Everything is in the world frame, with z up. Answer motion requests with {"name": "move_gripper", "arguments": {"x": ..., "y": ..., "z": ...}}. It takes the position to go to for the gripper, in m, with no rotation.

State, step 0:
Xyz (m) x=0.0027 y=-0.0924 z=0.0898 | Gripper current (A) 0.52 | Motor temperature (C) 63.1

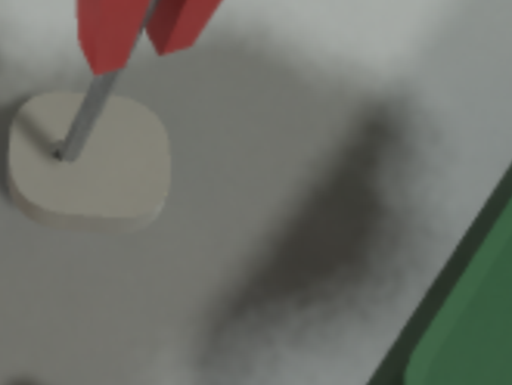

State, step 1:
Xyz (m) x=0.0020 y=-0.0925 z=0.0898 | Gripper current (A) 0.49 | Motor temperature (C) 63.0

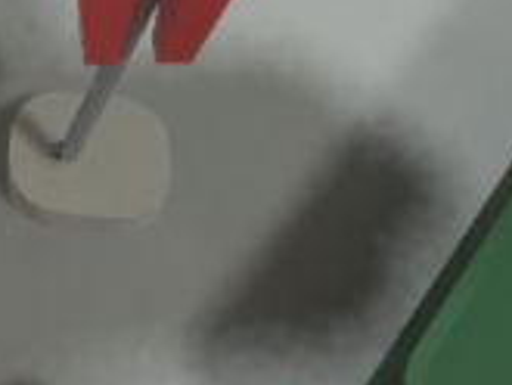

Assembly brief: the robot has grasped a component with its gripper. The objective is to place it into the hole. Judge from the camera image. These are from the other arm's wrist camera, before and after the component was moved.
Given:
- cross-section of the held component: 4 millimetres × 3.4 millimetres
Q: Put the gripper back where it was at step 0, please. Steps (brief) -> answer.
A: Now at x=0.0020 y=-0.0925 z=0.0898
Move by x=0.0007 y=0.0001 z=0.0000
x: 0.0020 + 0.0007 = 0.0027
y: -0.0925 + 0.0001 = -0.0924
z: 0.0898 + 0.0000 = 0.0898
So: {"name": "move_gripper", "arguments": {"x": 0.0027, "y": -0.0924, "z": 0.0898}}
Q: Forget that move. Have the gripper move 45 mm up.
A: {"name": "move_gripper", "arguments": {"x": 0.0020, "y": -0.0925, "z": 0.1348}}
